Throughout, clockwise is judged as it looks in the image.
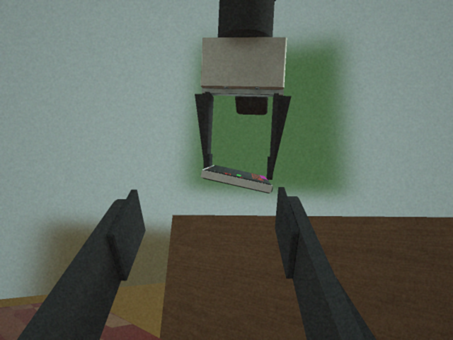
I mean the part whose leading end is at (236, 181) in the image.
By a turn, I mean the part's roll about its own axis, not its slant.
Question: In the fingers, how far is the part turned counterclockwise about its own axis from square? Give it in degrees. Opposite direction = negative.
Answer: -10

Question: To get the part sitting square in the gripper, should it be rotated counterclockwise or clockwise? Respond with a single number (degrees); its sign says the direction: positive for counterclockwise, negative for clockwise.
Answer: +10

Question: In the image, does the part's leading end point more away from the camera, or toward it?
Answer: toward
